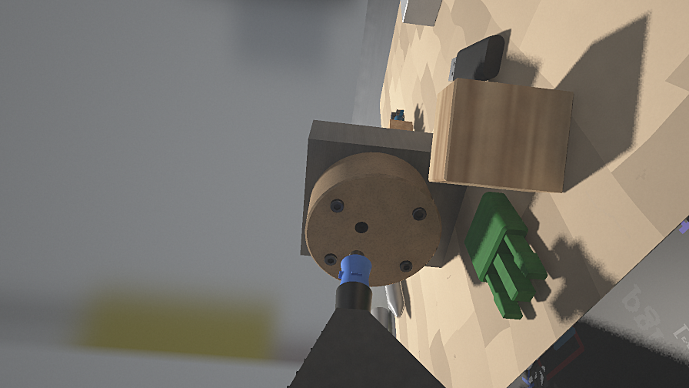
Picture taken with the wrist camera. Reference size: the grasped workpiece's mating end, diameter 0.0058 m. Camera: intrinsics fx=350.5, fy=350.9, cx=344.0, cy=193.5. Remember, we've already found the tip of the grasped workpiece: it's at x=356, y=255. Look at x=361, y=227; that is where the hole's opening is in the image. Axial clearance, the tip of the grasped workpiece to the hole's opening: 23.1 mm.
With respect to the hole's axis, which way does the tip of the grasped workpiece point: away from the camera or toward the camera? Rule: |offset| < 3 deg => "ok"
Toward

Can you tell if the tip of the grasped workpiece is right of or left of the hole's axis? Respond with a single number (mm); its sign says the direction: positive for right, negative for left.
-2.6

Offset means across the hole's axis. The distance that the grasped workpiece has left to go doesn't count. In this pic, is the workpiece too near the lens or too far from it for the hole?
Too near

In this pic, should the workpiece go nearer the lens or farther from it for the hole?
Farther

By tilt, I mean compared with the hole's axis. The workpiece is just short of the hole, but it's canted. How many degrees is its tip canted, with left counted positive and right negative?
-5°

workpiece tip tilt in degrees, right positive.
5

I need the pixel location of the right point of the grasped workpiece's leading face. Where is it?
x=364, y=255

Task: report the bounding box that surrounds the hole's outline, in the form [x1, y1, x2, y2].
[354, 221, 368, 233]

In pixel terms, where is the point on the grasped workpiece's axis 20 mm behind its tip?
x=353, y=299

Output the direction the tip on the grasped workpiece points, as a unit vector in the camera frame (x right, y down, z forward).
[0.08, -0.58, 0.81]

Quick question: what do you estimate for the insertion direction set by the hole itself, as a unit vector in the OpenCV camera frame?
[0.00, -0.47, 0.88]

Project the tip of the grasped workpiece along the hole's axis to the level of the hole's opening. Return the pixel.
x=355, y=222

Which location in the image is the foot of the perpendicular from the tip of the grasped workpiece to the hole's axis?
x=364, y=261

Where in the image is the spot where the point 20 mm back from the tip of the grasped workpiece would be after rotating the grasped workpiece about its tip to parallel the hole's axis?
x=358, y=294
